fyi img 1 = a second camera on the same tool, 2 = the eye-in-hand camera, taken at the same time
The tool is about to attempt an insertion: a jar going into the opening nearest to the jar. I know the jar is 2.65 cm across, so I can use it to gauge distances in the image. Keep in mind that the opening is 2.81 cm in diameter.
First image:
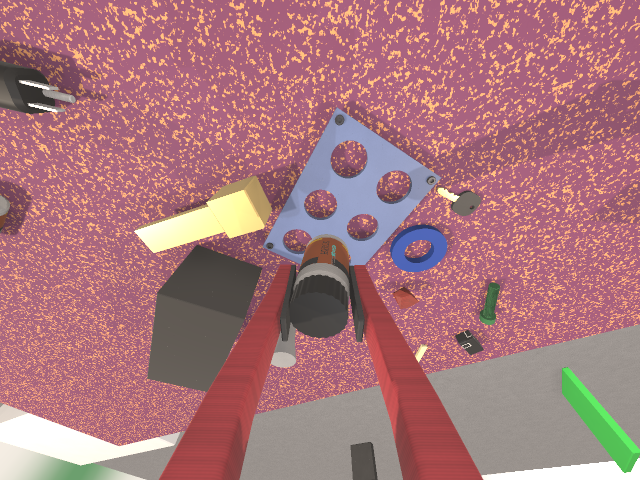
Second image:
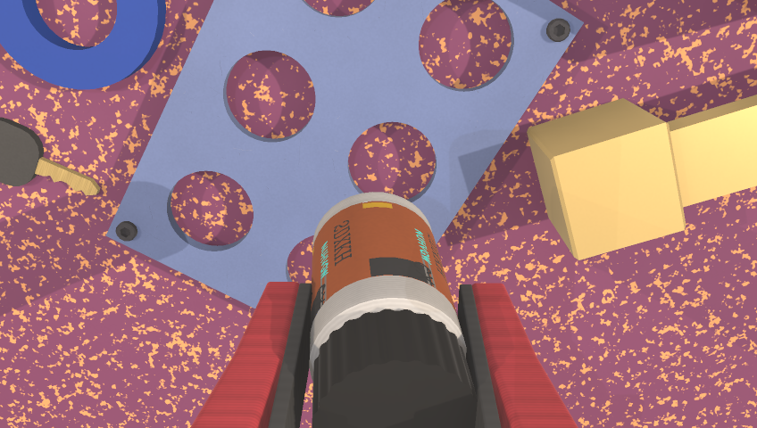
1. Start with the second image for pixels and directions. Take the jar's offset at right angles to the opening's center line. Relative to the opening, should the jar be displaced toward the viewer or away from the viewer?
Away from the viewer

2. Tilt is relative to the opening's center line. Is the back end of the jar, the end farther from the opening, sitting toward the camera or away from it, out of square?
Away from it

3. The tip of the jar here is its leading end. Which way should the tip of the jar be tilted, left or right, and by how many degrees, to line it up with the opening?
Right, 4 degrees

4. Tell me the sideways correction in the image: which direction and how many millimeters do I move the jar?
Right, 5 mm

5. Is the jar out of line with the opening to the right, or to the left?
left

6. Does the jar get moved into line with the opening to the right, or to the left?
right
